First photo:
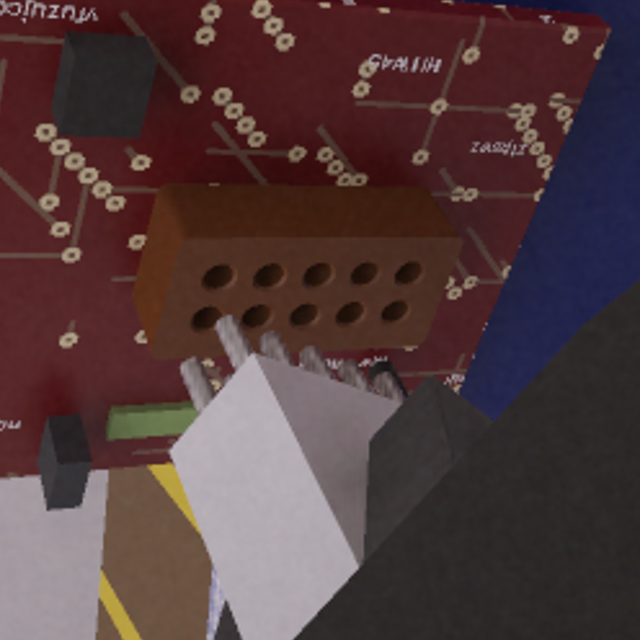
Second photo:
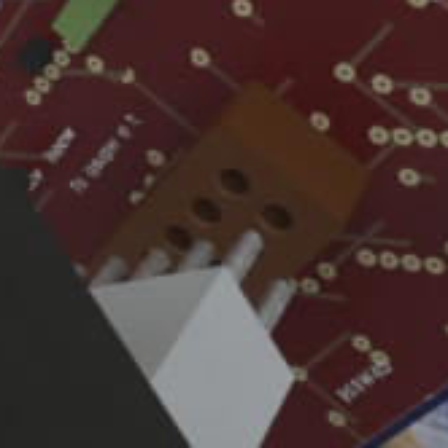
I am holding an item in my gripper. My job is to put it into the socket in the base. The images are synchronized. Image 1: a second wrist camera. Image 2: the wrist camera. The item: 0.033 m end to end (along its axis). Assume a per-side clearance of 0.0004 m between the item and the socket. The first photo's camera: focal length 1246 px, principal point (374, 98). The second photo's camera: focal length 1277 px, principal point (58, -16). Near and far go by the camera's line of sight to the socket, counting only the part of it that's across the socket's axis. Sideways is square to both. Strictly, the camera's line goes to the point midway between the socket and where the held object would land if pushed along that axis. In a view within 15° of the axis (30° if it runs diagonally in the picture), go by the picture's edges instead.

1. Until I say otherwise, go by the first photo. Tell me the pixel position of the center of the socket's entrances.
(312, 296)

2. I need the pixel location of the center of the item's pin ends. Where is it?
(291, 373)

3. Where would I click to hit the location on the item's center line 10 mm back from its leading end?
(334, 455)

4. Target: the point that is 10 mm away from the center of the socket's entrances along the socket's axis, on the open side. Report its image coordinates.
(347, 368)

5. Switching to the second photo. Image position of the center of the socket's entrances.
(198, 257)

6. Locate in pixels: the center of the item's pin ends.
(174, 280)

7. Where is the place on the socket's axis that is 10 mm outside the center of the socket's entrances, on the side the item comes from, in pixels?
(155, 323)

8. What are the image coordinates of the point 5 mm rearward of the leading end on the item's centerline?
(149, 317)

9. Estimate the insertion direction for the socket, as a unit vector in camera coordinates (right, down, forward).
[0.47, -0.44, 0.76]

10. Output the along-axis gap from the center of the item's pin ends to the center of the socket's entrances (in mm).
8.9

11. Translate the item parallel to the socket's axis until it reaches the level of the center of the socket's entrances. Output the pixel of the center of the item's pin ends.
(212, 222)

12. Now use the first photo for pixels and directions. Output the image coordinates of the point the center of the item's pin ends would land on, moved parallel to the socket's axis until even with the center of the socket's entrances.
(263, 308)

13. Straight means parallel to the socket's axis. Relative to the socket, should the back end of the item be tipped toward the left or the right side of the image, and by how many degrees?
Toward the left side, 3 degrees

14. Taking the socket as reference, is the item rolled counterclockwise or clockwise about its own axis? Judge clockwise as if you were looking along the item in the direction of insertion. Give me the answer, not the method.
Clockwise

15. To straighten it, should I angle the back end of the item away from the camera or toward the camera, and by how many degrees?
Toward the camera, 2 degrees

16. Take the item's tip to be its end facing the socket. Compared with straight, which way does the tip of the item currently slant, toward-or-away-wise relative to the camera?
Toward the camera

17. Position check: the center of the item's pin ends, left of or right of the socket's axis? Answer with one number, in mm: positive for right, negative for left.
-4.8

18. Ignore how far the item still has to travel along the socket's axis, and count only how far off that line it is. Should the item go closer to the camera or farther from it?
Farther
